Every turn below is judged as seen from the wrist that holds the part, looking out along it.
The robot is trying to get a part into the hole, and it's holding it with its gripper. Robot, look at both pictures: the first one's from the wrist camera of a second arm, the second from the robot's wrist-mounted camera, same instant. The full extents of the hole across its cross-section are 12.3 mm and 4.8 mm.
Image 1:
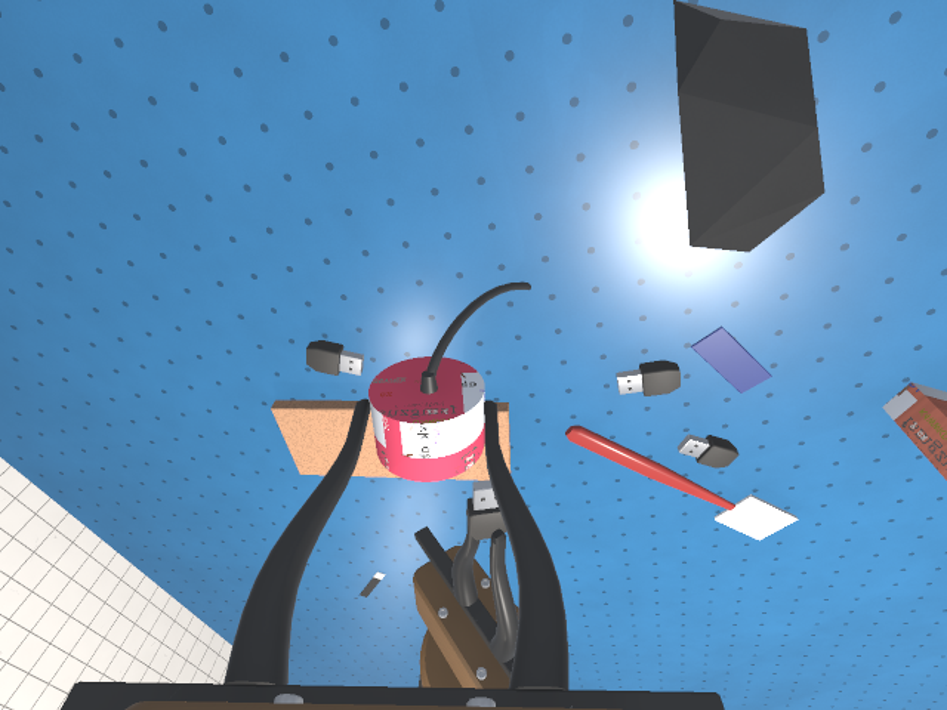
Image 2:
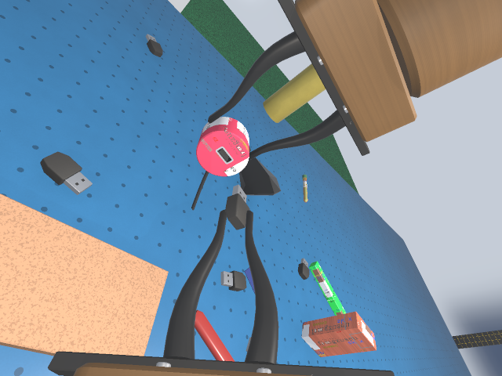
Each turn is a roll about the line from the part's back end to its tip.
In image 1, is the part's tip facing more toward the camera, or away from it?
Toward

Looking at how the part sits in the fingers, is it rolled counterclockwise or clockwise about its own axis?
Counterclockwise

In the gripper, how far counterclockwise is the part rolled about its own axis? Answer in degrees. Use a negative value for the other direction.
+26.3
